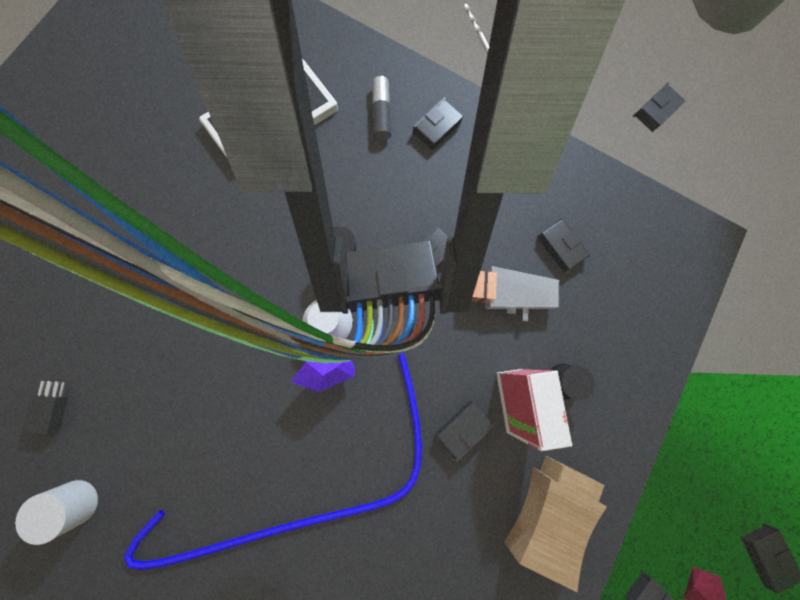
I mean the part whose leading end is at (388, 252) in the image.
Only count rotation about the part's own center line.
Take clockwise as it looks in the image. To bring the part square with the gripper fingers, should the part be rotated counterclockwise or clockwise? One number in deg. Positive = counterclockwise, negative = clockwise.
-4
